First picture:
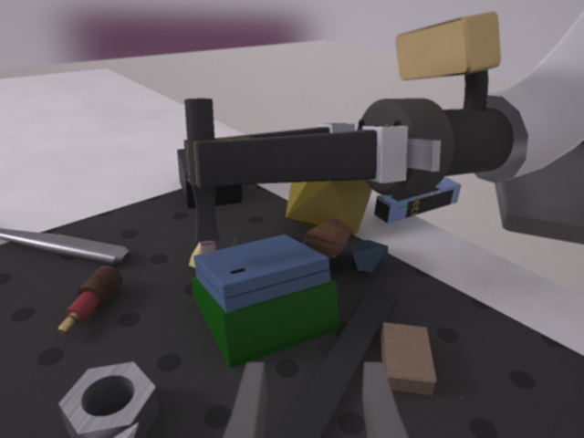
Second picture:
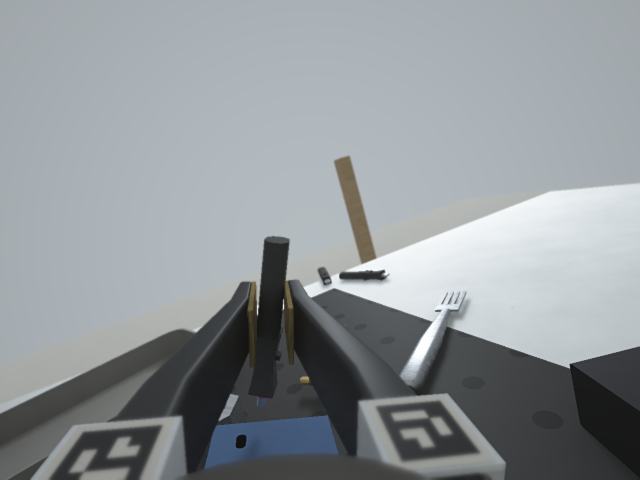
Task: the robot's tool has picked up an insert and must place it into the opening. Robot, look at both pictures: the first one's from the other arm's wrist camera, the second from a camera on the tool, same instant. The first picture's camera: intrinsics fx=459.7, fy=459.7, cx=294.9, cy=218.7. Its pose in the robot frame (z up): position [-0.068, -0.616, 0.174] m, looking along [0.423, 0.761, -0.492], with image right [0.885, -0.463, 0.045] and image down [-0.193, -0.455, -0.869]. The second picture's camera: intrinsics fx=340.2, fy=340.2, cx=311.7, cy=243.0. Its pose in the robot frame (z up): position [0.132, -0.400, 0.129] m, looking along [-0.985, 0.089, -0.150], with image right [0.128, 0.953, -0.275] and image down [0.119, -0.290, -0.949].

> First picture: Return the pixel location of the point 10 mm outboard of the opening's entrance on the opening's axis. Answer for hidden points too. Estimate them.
(235, 252)

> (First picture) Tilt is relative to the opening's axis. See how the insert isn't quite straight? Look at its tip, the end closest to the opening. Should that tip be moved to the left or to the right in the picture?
Right

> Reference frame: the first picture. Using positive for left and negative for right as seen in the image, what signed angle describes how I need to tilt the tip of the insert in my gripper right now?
-4.0°

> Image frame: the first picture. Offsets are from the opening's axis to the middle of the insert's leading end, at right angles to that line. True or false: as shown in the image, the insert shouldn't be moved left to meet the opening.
True

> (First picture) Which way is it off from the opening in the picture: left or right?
Left

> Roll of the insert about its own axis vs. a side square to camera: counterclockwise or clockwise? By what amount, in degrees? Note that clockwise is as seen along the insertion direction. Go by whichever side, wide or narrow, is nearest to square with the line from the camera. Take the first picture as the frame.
Hard to tell from this view: probably between 7.0° clockwise and 24.0° counterclockwise. I'd look again from closer, or from another side.

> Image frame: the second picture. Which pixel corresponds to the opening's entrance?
(241, 441)

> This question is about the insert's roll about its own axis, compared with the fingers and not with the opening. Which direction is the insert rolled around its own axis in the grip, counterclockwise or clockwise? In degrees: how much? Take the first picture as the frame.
clockwise, 13.7°

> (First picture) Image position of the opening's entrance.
(237, 271)

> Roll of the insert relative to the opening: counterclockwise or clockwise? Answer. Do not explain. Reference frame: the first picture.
clockwise

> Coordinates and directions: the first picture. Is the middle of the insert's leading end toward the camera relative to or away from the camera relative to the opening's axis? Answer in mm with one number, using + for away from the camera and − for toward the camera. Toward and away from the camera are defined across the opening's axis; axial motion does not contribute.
5.2

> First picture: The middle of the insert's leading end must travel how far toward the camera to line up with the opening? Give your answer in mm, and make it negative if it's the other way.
5.2

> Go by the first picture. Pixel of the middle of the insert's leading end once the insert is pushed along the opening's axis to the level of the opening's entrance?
(210, 271)

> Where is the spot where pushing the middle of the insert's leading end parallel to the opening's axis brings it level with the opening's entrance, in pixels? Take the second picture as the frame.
(262, 422)

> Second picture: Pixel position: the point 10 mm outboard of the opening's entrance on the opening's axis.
(240, 418)

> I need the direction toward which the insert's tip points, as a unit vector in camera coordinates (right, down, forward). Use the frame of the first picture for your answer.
[0.04, 0.99, 0.13]

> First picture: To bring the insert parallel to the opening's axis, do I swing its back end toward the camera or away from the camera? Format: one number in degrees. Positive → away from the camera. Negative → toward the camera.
-7.8

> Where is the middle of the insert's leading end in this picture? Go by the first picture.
(208, 253)

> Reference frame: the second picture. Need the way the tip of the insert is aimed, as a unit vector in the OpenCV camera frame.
[-0.11, 0.97, 0.21]

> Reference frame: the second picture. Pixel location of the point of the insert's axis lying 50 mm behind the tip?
(271, 297)

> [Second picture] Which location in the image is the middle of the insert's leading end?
(261, 402)

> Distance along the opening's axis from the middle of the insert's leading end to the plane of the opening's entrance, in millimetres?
9.6 mm

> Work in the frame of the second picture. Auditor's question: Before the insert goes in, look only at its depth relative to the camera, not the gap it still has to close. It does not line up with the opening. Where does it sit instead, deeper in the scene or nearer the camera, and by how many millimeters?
Deeper in the scene, 10.8 mm

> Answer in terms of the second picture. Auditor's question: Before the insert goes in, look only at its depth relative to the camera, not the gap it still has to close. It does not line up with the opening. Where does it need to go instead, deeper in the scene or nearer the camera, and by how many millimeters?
Nearer the camera, 10.8 mm
